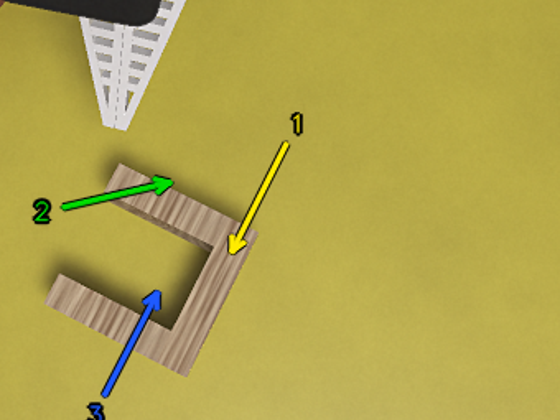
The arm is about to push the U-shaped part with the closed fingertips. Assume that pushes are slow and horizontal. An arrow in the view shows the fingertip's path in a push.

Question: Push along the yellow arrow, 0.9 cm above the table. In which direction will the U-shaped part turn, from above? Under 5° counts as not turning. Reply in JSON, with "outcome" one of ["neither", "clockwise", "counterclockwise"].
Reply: {"outcome": "clockwise"}
